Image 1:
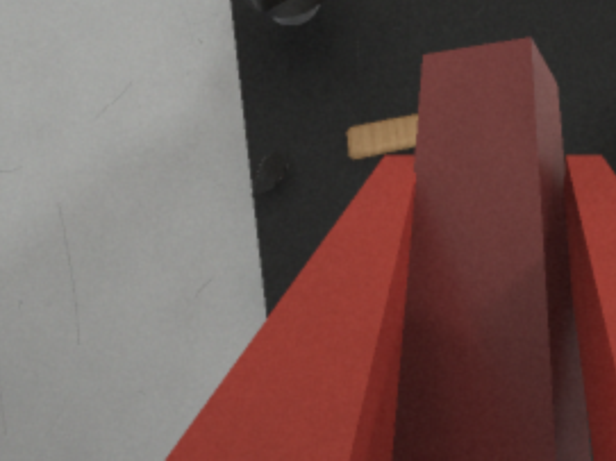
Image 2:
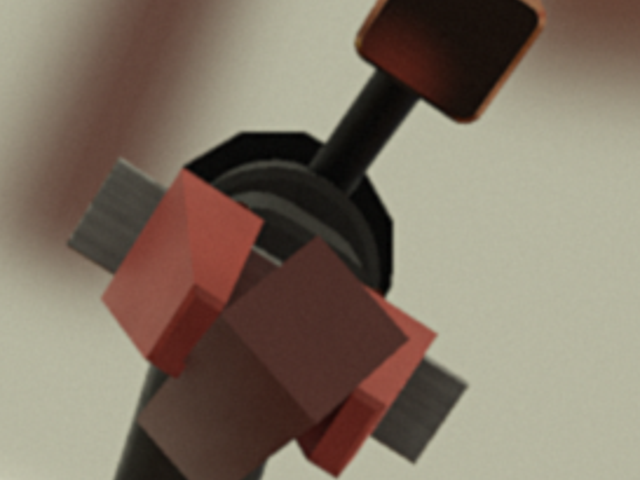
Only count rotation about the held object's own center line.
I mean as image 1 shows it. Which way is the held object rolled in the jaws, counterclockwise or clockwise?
counterclockwise

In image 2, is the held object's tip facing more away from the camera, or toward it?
toward

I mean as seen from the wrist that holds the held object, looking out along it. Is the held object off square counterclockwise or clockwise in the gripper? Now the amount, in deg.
18° counterclockwise

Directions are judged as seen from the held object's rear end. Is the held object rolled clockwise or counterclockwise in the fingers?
counterclockwise
